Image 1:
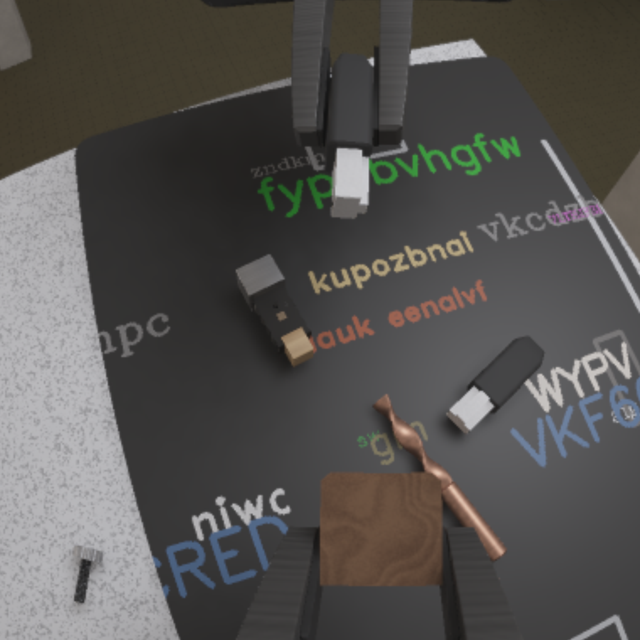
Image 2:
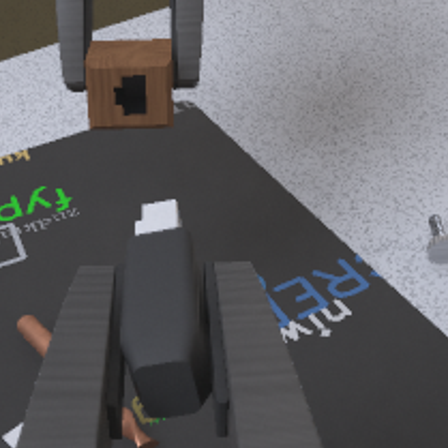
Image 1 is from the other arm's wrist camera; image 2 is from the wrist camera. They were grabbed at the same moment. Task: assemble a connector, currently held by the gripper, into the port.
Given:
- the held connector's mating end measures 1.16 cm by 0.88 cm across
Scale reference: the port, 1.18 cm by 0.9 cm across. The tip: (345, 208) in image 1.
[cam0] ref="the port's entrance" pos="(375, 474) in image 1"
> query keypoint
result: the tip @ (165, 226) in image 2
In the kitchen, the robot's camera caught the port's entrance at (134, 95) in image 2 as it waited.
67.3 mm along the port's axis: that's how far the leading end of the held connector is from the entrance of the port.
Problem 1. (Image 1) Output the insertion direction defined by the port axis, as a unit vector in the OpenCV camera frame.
[0.00, 0.97, -0.25]
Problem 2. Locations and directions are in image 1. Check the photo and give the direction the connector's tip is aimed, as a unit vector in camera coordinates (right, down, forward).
[0.00, 0.97, -0.25]
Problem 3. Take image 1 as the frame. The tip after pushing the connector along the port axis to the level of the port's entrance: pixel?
(340, 475)
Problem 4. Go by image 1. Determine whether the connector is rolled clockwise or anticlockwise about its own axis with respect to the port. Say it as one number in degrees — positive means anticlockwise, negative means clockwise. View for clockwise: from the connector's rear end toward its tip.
10
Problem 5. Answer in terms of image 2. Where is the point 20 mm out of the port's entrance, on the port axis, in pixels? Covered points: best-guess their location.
(131, 121)
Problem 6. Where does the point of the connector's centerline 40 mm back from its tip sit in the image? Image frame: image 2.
(167, 350)
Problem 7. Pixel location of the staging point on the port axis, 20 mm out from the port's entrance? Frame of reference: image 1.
(375, 385)
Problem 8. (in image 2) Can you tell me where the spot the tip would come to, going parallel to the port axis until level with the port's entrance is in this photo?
(163, 109)
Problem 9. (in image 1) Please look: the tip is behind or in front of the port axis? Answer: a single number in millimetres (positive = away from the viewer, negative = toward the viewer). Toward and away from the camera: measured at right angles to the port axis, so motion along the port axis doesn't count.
5.0
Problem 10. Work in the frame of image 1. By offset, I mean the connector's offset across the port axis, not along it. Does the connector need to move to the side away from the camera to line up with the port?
No
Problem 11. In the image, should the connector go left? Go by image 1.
No
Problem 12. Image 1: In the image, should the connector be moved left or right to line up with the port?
Right
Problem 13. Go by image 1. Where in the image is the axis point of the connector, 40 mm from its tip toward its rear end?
(350, 89)
